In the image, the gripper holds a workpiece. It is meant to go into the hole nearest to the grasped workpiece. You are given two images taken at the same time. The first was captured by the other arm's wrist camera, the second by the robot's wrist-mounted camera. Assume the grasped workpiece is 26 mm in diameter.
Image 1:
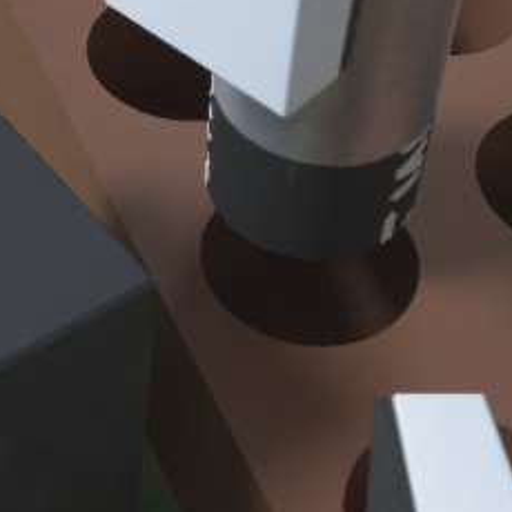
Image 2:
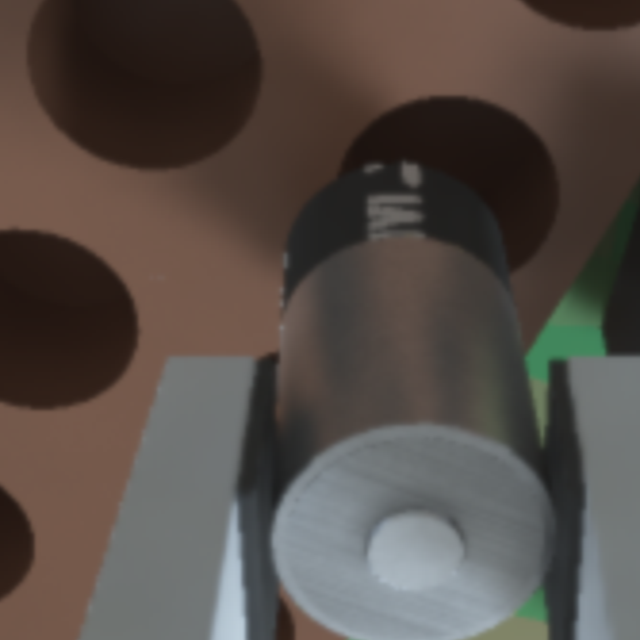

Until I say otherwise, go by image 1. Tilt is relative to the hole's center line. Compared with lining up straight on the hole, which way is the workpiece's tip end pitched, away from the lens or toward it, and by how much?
Away from the lens, 2°

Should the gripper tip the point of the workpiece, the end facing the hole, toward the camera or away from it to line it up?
Toward the camera

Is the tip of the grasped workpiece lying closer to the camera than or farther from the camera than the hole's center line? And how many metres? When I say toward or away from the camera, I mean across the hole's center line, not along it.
farther, 0.008 m

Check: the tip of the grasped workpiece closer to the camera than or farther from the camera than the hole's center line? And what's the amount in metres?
farther, 0.008 m
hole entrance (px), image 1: [310, 257]
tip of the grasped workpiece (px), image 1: [310, 178]
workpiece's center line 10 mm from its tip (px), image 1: [319, 122]
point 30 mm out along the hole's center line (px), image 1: [345, 79]
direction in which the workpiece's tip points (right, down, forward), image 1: [-0.03, 0.63, 0.78]
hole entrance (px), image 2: [447, 197]
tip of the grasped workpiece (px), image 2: [394, 259]
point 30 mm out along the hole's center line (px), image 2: [453, 336]
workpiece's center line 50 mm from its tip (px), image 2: [415, 543]
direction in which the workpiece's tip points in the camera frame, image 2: [-0.05, -0.47, 0.88]
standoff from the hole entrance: 0.005 m
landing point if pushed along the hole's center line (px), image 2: [394, 238]
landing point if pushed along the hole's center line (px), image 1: [305, 205]
